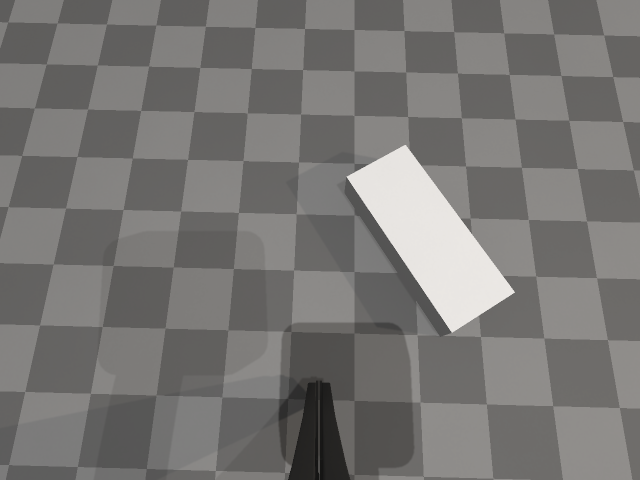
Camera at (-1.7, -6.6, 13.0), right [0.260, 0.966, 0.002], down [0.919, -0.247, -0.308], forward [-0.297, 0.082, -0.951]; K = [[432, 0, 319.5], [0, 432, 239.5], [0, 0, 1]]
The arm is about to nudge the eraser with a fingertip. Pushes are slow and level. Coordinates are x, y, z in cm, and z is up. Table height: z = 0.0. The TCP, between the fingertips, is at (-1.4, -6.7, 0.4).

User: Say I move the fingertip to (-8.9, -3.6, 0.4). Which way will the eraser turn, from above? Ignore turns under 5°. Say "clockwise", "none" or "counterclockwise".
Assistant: clockwise
